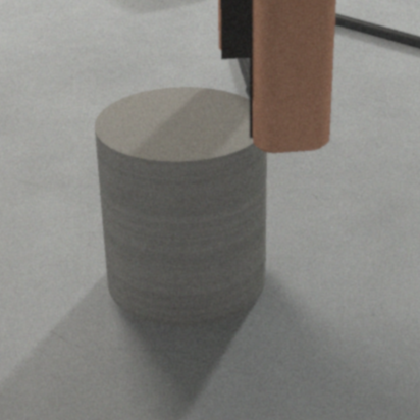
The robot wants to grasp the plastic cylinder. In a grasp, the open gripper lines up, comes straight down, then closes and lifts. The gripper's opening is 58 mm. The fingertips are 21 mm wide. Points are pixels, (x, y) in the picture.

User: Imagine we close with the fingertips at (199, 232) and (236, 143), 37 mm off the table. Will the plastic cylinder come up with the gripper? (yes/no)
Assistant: yes
